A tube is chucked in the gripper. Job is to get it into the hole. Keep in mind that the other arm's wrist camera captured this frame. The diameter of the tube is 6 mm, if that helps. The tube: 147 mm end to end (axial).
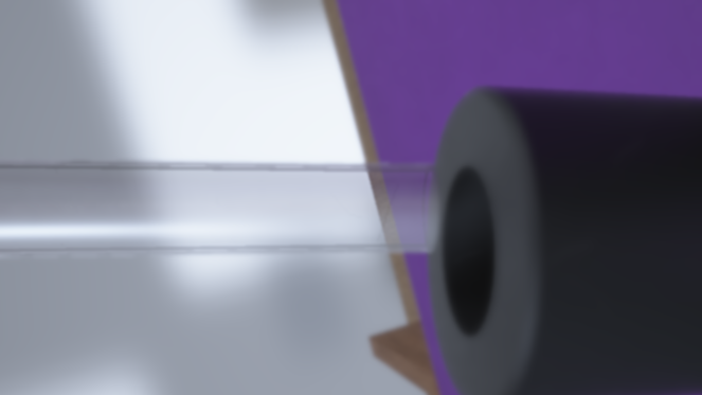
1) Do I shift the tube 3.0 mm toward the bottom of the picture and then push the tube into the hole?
No. Tilt the tube's tail end 4° to the near side, pivoting on its tip. Then make that move, and push it straight in.
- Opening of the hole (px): (465, 251)
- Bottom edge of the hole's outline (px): (465, 335)
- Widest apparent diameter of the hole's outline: 172 px
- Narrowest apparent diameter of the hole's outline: 54 px
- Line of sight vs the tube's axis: 79°
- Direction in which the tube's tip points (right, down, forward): [0.99, -0.02, 0.17]
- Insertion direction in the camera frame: [0.97, -0.02, 0.24]
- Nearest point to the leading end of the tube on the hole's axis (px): (437, 252)
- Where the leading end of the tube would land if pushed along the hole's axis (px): (457, 208)
